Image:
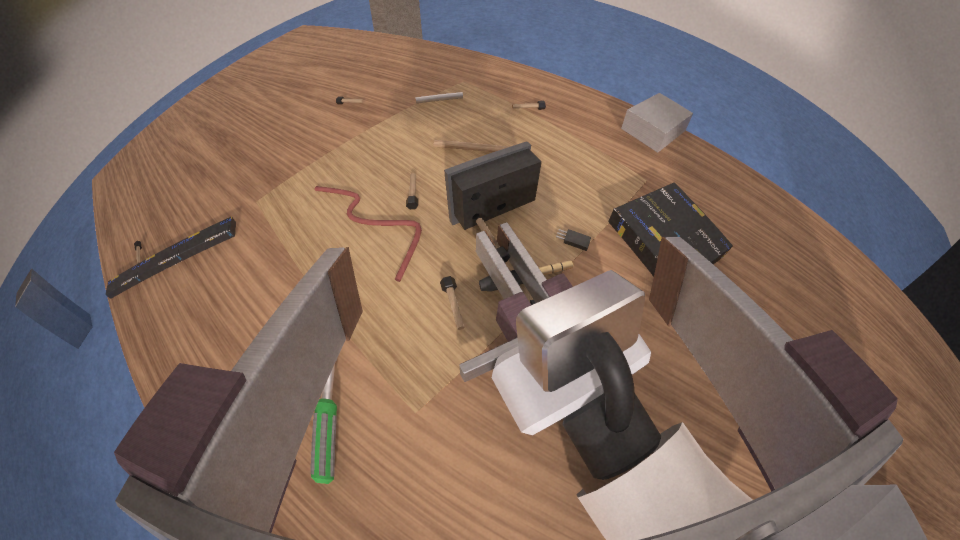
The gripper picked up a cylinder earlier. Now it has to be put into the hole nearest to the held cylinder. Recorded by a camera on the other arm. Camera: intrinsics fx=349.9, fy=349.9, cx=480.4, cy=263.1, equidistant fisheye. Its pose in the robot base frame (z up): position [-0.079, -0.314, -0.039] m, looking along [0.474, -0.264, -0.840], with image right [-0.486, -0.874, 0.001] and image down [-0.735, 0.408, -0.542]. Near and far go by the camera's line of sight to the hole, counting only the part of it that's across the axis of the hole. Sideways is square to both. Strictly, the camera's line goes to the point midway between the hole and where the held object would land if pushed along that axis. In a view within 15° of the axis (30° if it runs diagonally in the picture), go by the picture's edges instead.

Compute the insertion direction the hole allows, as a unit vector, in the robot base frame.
[1.00, 0.00, 0.00]
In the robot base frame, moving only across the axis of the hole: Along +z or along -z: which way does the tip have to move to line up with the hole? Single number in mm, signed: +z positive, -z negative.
0
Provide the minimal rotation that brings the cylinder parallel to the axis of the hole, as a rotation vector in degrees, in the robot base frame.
[0, 0, 3]
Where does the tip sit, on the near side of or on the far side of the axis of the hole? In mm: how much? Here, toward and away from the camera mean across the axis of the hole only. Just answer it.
0 mm
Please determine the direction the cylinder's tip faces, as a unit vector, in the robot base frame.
[1.00, -0.04, 0.00]
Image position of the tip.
(479, 220)
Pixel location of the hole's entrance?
(476, 216)
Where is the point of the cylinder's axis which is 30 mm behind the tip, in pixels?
(498, 251)
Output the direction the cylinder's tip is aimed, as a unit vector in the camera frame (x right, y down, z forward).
[-0.45, -0.75, 0.48]
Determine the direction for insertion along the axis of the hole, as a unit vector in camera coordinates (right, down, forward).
[-0.49, -0.73, 0.47]
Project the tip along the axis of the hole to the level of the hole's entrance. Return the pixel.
(476, 216)
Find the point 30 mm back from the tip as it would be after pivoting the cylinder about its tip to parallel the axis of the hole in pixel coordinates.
(500, 250)
